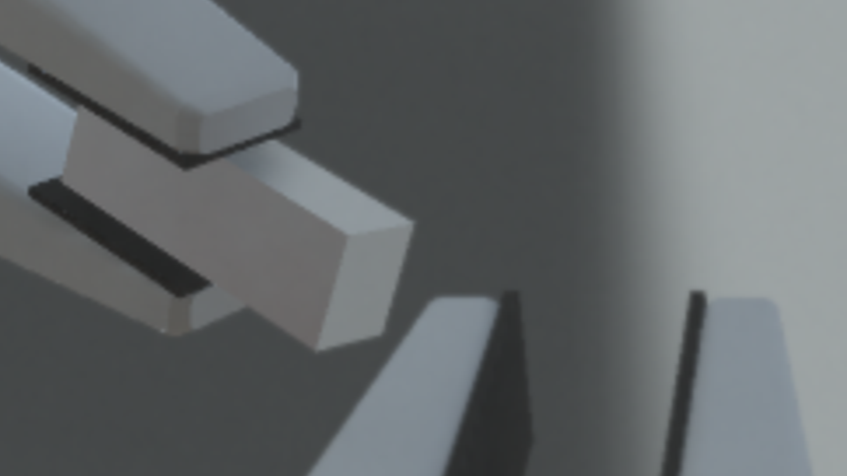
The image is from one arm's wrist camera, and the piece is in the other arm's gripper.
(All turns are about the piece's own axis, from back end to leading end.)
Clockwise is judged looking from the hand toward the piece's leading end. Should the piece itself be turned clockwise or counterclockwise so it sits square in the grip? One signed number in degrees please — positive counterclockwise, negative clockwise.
-13
